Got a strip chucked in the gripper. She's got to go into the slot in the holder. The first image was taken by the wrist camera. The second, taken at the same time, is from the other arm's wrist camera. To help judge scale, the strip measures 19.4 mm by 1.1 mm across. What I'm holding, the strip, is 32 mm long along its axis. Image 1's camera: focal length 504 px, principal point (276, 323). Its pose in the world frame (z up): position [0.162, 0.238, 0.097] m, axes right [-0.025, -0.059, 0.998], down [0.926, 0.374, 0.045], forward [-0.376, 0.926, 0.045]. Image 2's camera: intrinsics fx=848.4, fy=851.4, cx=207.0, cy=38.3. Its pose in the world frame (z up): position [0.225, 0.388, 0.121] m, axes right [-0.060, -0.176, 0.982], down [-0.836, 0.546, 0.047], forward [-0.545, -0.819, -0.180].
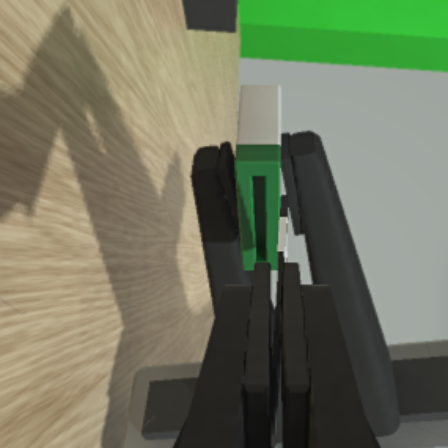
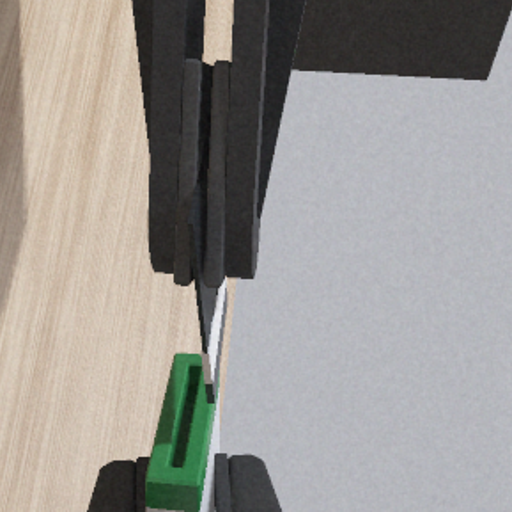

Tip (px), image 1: (284, 235)
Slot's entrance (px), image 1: (259, 223)
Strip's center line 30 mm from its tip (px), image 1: (273, 413)
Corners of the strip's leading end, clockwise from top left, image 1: (281, 194), (288, 195), (286, 267), (280, 267)
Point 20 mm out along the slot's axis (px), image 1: (257, 311)
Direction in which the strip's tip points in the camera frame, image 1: [0.06, -0.89, 0.45]
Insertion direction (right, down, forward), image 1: [0.00, -0.81, 0.59]
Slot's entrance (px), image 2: (185, 410)
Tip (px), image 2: (218, 348)
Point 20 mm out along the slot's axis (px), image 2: (183, 296)
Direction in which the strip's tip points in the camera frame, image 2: [0.08, 0.88, 0.47]
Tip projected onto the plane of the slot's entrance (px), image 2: (218, 390)
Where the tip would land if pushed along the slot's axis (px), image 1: (283, 203)
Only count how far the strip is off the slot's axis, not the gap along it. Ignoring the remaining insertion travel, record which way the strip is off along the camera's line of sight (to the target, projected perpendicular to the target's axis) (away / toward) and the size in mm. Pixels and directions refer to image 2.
Away, 4.1 mm
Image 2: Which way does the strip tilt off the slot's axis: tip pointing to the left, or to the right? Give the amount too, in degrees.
Right, 4.5 degrees
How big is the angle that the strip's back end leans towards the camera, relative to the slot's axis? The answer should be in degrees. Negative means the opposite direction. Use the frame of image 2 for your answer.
9.3
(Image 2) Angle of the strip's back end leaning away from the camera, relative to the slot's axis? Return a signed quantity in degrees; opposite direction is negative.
-9.3
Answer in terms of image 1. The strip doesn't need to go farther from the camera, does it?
Yes, it does.
